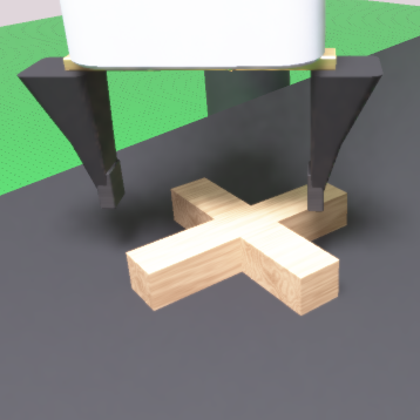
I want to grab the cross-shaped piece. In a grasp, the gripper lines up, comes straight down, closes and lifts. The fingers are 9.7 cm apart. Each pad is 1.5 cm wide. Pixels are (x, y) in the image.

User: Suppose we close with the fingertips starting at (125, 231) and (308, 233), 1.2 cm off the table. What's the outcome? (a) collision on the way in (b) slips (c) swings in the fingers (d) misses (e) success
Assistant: e
